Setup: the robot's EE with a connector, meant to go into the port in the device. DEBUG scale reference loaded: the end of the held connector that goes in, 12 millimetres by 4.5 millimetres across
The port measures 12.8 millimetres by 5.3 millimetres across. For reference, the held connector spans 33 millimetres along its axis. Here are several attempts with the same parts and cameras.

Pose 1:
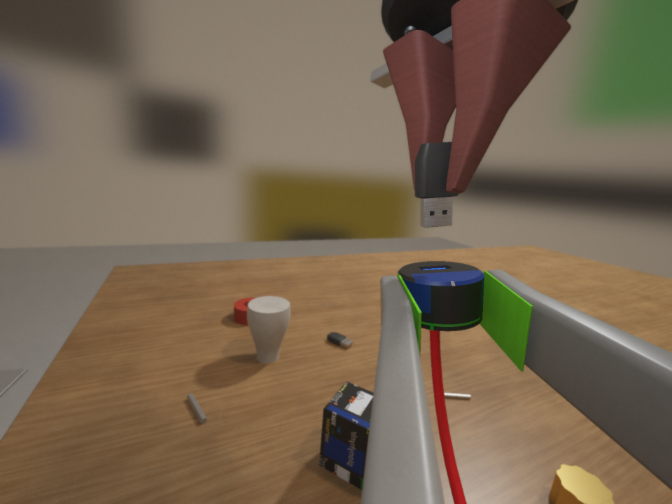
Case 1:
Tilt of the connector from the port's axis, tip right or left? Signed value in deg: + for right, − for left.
-1

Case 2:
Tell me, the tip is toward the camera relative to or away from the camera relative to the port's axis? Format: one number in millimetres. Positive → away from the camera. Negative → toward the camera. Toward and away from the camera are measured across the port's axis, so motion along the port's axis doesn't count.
2.2

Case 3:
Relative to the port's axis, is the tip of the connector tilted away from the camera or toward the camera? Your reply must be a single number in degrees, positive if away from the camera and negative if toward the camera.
2
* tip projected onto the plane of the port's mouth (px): [435, 266]

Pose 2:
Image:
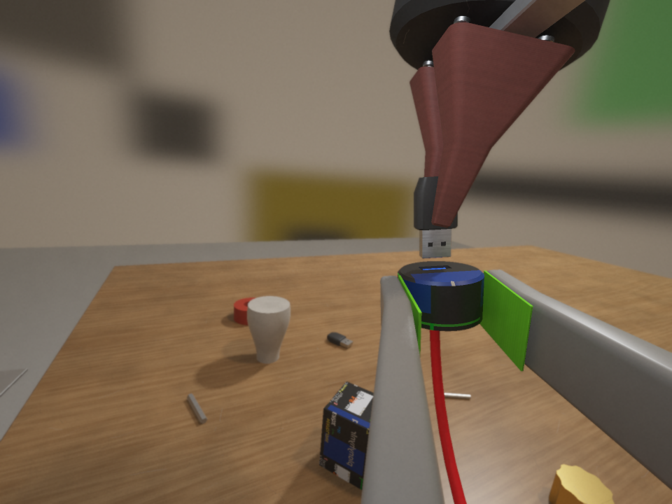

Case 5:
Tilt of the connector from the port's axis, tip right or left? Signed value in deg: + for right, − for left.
0

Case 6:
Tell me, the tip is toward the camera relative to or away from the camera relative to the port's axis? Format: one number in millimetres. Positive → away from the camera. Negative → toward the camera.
0.0

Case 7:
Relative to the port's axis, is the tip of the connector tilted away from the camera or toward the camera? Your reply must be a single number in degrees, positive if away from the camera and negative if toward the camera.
0
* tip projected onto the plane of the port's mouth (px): [434, 267]

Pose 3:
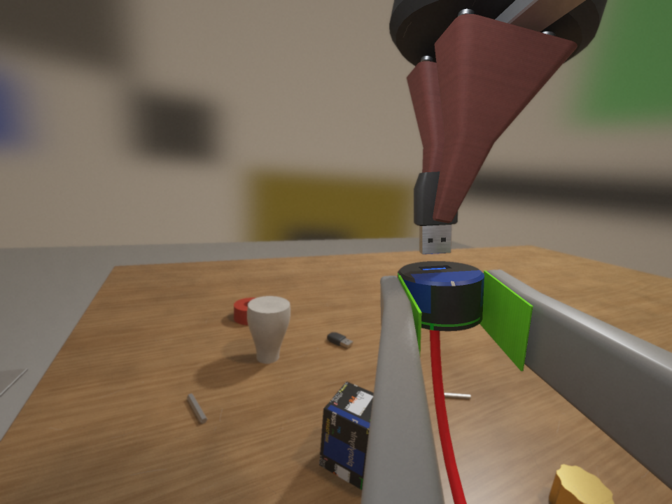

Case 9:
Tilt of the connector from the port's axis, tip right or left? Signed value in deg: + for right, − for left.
0

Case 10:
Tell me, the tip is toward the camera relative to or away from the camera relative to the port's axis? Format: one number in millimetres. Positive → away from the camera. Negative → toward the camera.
-0.2

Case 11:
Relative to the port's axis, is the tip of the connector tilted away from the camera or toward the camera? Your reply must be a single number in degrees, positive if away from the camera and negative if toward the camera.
0
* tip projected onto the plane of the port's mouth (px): [434, 267]

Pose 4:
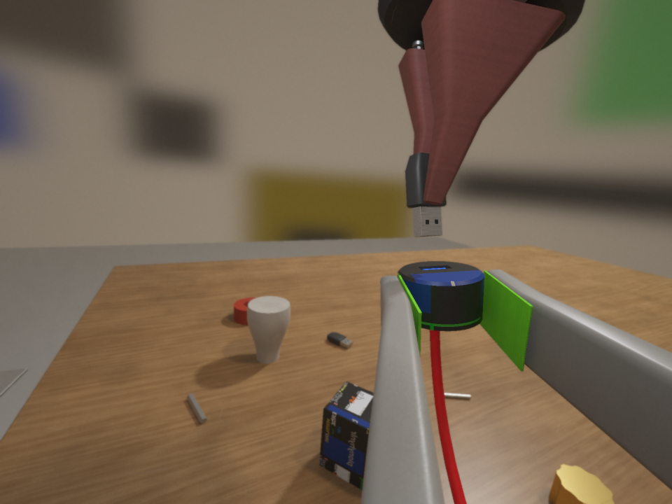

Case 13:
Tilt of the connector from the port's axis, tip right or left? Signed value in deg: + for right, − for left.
3

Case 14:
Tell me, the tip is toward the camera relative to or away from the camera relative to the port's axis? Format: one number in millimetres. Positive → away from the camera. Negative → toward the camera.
-2.1

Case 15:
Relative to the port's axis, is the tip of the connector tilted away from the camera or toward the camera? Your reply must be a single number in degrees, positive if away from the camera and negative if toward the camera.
-10
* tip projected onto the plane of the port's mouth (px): [428, 268]

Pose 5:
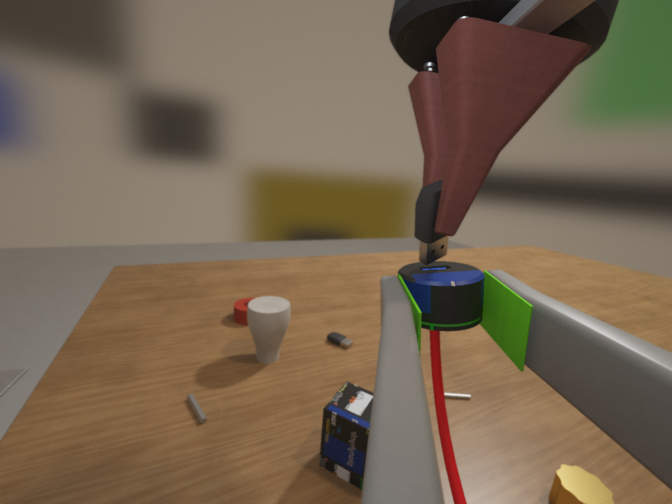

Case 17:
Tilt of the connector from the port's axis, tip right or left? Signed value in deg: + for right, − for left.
-3

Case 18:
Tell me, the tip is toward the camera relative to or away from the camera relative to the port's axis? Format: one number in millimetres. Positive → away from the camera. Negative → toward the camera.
2.2

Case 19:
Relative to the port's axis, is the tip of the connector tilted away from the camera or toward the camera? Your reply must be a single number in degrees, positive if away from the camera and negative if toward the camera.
22
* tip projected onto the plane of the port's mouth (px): [432, 266]

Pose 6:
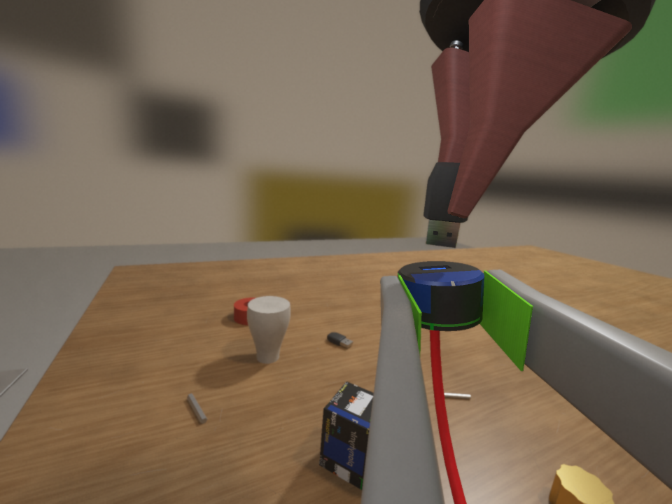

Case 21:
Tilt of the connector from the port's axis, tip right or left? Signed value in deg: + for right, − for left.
-7

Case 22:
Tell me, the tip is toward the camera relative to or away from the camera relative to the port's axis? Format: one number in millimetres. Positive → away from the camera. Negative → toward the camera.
1.0

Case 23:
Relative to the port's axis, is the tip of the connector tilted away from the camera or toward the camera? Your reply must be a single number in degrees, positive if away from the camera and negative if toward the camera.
16
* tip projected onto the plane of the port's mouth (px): [440, 267]

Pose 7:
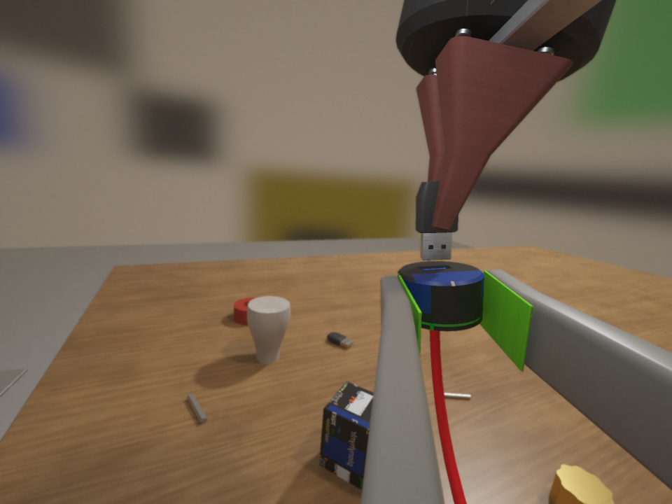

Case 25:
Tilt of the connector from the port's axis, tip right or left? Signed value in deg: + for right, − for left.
-1

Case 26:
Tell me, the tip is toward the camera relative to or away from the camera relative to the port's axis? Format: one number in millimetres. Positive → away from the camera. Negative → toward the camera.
3.9
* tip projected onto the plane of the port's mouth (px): [435, 265]

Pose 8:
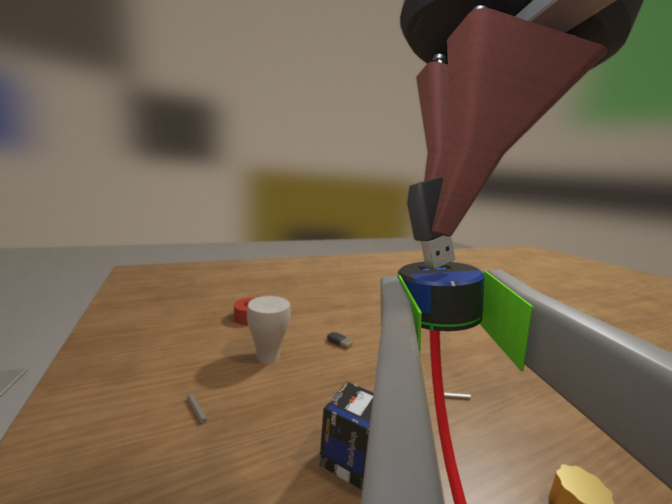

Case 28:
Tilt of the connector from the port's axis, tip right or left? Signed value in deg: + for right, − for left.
10

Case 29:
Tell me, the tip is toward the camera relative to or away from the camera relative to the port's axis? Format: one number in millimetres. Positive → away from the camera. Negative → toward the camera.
-8.2

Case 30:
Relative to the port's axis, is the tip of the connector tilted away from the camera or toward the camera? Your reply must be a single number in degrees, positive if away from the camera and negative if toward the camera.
4
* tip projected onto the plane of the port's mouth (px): [440, 273]
